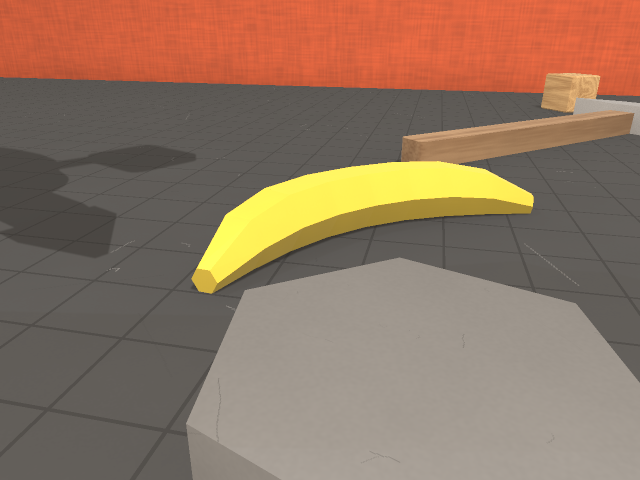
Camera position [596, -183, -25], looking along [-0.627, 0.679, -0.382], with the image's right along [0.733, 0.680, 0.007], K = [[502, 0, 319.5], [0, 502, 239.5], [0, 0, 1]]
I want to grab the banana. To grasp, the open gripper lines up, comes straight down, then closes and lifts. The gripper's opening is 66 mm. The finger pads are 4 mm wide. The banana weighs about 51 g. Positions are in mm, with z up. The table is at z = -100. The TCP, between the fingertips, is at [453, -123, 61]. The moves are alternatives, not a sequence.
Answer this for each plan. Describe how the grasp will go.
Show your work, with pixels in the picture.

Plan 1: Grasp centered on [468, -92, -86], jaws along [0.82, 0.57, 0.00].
Open fingertips: [128, 225] and [322, 237]
Their height above the table: 14 mm
Way in: clear.
The fingers overlap it by 4 mm from their tips.
They meet a corner or a slope.
That's too steep for friction to hold.
Answer: It slips out of the fingers as they lift.

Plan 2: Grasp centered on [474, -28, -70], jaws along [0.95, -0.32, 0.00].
Open fingertips: [320, 139] and [411, 173]
Their height above the table: 30 mm
Way in: clear.
Between the pads: nothing. They close 7 mm short of it.
Answer: The fingers miss it, and close on air.

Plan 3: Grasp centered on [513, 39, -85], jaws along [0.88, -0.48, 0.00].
Open fingertips: [477, 160] and [577, 198]
Their height above the table: 15 mm
Way in: clear.
Between the pads: nothing. They close 4 mm short of it.
Answer: The fingers miss it, and close on air.
